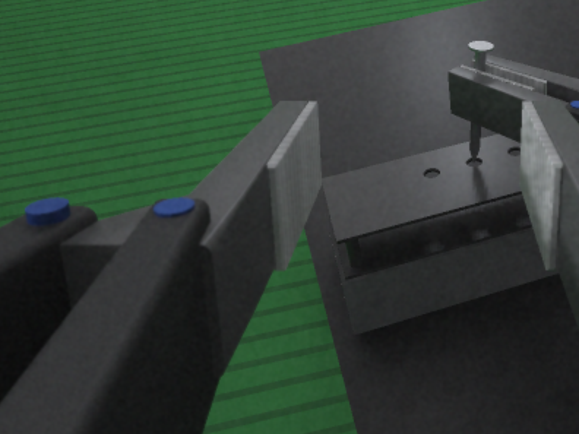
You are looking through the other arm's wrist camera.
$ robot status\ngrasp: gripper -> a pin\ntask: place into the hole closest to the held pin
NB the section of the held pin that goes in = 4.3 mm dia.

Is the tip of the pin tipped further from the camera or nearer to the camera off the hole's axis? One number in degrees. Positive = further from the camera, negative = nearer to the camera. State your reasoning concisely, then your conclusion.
Tip at (473, 162)
50 mm back along its center line: (480, 50)
If it were straight, that would be at (464, 53)
The difference has a component of 2.6 px further from the camera
At about 1.12 px/mm, that's 2.6 / 1.12 = 2.3 mm
Its tail end leans asin(2.3 / 50) = 3° that way, so its tip points nearer to the camera
Answer: -3
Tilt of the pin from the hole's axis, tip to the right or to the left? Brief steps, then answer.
Tip at (473, 162)
50 mm back along its center line: (480, 50)
If it were straight, that would be at (464, 53)
The difference has a component of 16.9 px to the right
At about 2.64 px/mm, that's 16.9 / 2.64 = 6.4 mm
Its tail end leans asin(6.4 / 50) = 7° that way, so its tip points to the left
Answer: Left
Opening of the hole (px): (474, 162)
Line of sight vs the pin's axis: 58°
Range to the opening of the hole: 27.2 cm
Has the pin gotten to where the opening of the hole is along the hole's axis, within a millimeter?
Yes
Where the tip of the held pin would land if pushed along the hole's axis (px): (473, 162)
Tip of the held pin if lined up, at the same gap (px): (474, 161)
